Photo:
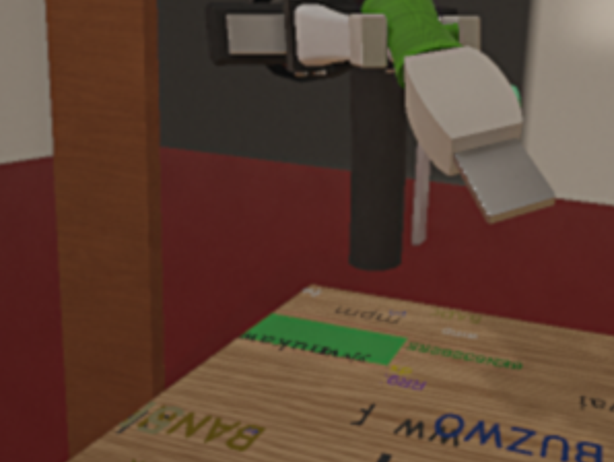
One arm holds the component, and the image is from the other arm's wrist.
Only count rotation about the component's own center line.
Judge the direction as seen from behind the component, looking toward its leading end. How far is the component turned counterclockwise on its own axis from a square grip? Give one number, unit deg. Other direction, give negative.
-9.3
